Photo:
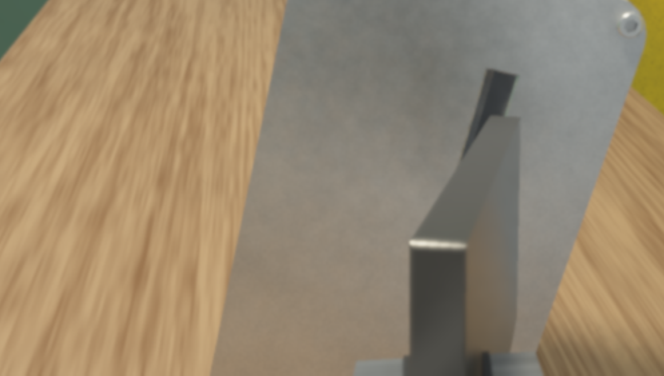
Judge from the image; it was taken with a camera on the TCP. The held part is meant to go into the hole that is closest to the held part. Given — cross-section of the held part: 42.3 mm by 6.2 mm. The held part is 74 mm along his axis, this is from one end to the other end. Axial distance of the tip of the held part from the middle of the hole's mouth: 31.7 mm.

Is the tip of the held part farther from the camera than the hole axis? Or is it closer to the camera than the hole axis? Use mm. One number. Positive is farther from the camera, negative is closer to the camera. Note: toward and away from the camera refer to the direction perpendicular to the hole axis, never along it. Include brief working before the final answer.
Tip at (503, 217), hole at (478, 154)
Gap along the axis ≈ 31.7 mm
Pushed straight in, it lands at (489, 149)
Its miss has a component of 1.8 px closer to the camera
Scale that way ≈ 3.68 px/mm
Offset = 1.8 / 3.68 = 0.5 mm
So: -0.5
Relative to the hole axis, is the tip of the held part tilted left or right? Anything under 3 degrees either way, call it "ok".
right
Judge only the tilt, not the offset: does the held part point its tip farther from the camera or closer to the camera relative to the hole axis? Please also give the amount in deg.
15 degrees farther
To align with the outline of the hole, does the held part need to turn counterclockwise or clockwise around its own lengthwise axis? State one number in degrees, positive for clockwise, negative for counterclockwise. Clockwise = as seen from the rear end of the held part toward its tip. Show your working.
Across its tip, its midline runs from (489, 216) to (518, 218)
Matched to the hole, that would run from (489, 212) to (518, 222)
So it's rolled about 15° counterclockwise
So: 15
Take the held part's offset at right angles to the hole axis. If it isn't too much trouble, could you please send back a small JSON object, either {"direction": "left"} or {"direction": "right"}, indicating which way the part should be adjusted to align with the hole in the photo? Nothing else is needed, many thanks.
{"direction": "left"}
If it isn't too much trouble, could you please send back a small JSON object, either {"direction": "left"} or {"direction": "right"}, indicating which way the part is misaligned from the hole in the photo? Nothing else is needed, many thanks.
{"direction": "right"}
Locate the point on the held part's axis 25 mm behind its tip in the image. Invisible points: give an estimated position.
(489, 263)
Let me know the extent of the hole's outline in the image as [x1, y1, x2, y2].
[441, 69, 517, 232]
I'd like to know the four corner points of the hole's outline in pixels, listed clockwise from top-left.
(487, 69), (517, 76), (469, 232), (441, 227)
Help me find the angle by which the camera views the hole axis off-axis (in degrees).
26
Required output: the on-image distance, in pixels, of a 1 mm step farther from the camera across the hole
3.7
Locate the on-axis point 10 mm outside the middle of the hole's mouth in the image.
(481, 173)
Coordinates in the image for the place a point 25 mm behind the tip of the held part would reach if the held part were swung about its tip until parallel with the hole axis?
(519, 292)
